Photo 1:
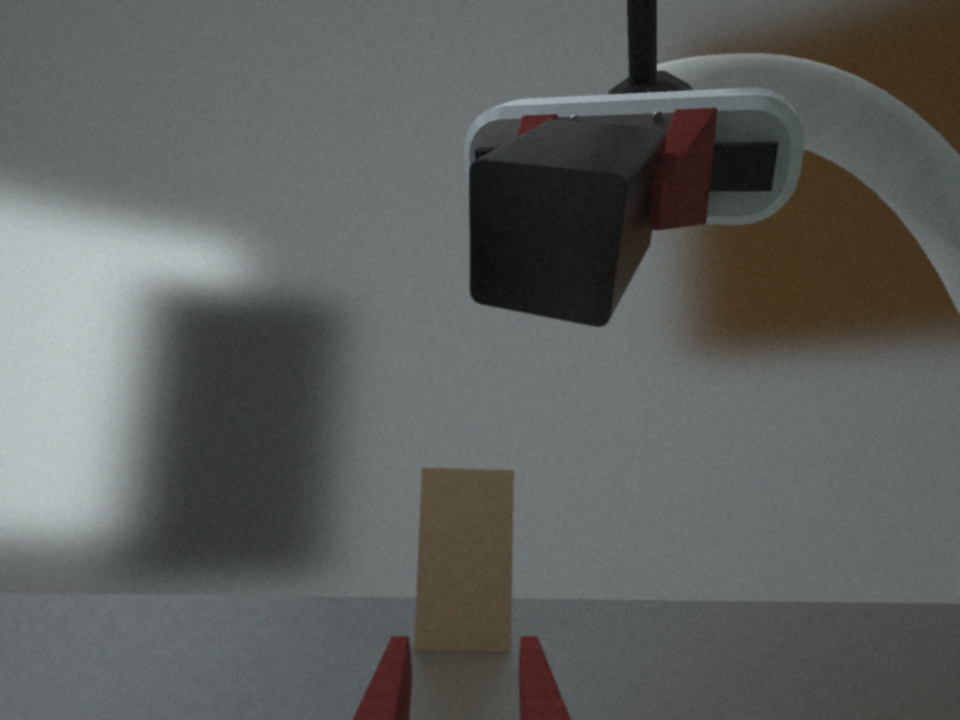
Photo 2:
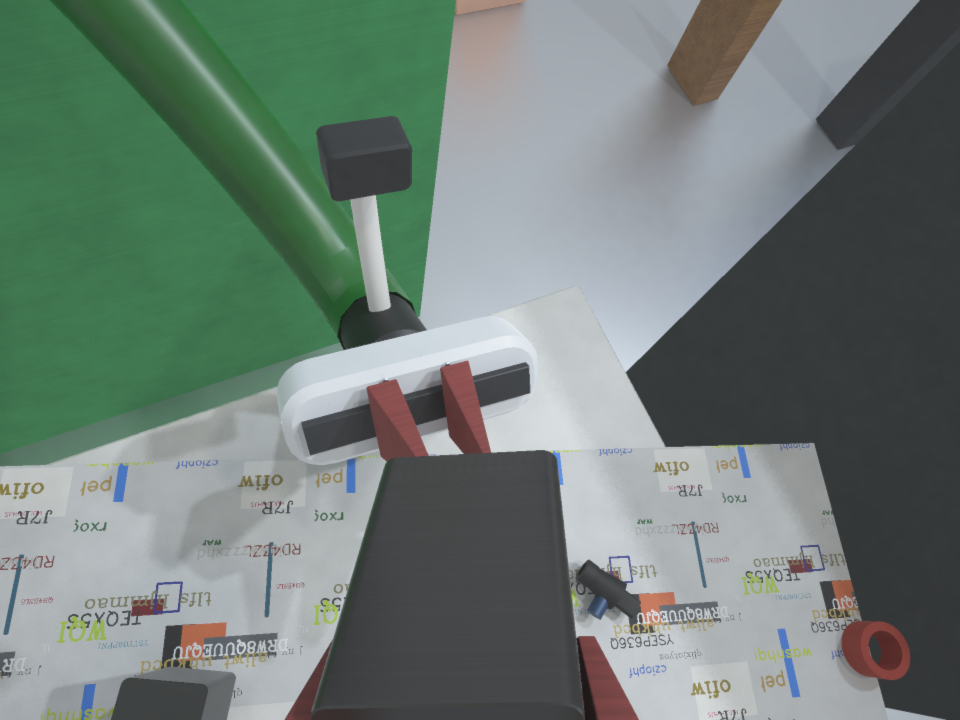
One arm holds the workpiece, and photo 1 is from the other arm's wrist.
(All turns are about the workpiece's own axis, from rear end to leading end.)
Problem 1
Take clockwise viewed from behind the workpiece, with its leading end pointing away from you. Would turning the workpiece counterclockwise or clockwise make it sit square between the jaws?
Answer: clockwise

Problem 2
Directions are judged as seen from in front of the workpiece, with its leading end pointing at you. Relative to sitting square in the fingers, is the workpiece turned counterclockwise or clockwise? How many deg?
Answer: clockwise, 6 degrees

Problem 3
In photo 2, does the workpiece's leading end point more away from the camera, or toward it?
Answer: away

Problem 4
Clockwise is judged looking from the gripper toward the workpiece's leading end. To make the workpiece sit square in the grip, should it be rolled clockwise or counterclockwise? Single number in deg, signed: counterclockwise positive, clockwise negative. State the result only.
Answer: -6

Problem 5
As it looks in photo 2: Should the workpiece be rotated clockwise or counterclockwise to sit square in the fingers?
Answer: clockwise
